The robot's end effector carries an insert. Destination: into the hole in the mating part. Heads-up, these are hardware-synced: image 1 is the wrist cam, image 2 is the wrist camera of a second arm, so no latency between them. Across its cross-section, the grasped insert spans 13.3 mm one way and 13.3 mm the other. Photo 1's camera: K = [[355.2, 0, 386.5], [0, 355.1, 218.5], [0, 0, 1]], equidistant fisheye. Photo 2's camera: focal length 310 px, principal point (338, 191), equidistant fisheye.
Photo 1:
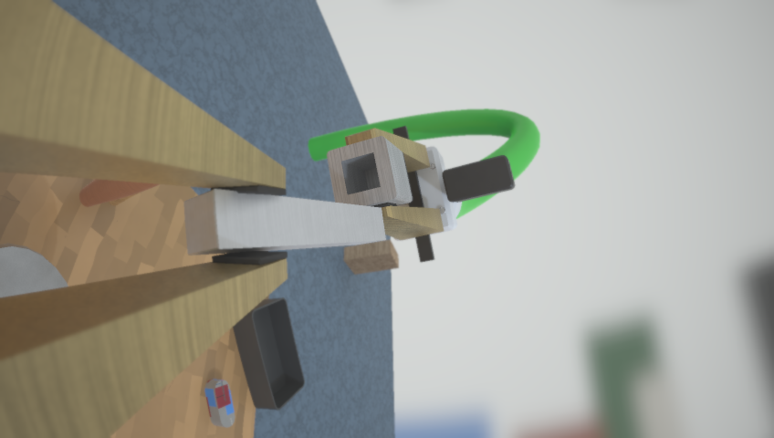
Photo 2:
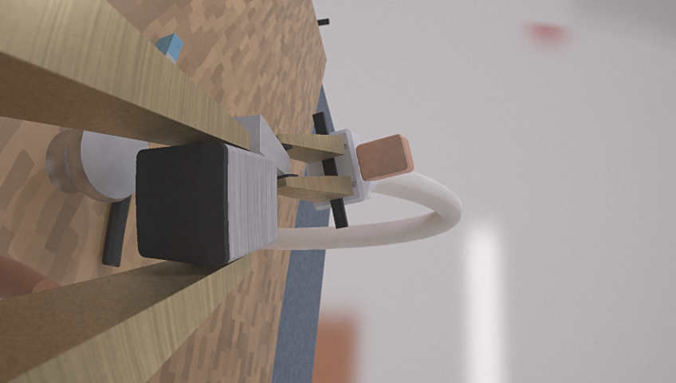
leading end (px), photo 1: (369, 226)
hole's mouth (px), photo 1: (360, 173)
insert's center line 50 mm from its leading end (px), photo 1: (288, 225)
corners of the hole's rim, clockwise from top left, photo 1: (341, 161), (373, 152), (380, 186), (347, 195)
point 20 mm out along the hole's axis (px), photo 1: (342, 167)
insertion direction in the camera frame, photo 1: [0.26, 0.00, 0.96]
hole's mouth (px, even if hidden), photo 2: (239, 200)
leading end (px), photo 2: (242, 134)
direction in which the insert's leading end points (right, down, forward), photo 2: [0.03, -0.07, -1.00]
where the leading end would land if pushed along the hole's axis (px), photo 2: (240, 133)
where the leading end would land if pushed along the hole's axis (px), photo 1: (371, 226)
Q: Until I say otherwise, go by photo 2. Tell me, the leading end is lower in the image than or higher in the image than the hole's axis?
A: higher
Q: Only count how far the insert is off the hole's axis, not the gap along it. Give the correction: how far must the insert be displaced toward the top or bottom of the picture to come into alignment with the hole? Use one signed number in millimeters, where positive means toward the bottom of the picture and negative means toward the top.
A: +22.5 mm
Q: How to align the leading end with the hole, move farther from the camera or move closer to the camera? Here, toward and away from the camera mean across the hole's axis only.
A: closer
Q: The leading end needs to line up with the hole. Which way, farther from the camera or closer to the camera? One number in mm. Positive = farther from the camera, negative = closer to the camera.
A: -4.3
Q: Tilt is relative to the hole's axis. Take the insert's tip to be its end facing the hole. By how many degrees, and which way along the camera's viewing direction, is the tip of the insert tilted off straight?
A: 9.4° toward the camera
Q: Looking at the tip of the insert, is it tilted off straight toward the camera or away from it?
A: Toward
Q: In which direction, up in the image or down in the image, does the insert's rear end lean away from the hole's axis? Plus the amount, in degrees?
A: down, 5.4°
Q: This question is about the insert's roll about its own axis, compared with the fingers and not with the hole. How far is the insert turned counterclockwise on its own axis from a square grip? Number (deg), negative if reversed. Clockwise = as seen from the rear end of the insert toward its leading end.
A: 9.8
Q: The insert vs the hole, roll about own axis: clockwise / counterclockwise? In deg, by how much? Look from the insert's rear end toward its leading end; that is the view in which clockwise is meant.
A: clockwise, 1.9°
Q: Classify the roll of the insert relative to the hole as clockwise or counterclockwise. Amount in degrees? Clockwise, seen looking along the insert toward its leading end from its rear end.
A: clockwise, 1.9°
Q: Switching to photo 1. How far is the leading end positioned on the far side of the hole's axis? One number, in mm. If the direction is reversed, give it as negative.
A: -8.6
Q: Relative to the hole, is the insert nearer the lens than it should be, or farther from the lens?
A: Nearer
